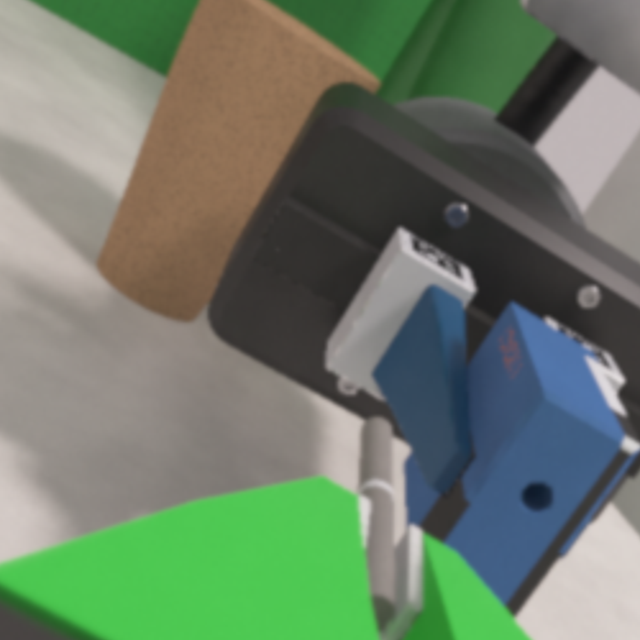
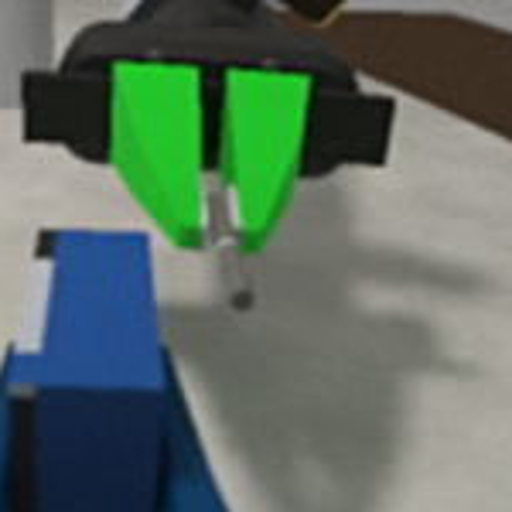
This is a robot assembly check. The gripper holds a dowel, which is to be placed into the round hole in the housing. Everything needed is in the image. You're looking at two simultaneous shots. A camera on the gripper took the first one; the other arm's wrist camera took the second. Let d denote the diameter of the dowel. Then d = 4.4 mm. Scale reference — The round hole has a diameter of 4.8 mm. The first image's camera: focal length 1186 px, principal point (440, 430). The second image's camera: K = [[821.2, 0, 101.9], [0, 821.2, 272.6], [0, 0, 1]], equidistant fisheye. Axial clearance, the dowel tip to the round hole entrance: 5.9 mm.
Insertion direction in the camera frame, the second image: [-0.01, 0.44, -0.90]
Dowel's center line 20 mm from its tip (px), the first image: (375, 494)
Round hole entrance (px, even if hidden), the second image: (92, 305)
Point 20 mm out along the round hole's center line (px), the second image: (94, 255)
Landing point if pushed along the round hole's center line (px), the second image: (247, 317)
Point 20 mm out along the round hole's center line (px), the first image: (555, 562)
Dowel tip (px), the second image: (242, 300)
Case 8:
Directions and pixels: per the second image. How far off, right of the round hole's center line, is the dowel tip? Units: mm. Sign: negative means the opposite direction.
26.0
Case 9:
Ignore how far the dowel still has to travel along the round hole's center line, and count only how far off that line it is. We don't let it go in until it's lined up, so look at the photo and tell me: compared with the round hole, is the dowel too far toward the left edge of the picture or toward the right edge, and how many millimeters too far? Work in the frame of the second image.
Toward the right edge, 26.0 mm
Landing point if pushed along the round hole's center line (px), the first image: (376, 416)
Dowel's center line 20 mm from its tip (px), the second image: (228, 253)
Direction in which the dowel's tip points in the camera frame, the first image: [-0.05, -0.37, 0.93]
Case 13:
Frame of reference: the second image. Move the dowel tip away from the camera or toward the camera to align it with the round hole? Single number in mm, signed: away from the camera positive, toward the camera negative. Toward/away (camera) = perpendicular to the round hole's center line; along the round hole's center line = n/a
-6.1
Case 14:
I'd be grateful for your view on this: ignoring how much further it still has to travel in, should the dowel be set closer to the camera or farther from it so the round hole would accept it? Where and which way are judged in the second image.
closer
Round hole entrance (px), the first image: (537, 497)
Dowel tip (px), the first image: (376, 432)
